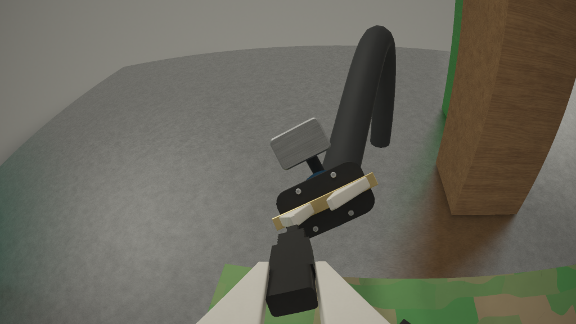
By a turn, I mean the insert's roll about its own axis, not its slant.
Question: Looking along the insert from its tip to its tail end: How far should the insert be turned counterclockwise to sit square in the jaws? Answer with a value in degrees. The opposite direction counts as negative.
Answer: 15.1
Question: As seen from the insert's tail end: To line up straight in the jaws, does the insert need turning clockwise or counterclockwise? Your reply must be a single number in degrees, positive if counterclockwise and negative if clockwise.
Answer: -15.1
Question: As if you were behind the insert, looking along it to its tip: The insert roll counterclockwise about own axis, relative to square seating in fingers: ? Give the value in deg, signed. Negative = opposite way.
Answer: 15.1
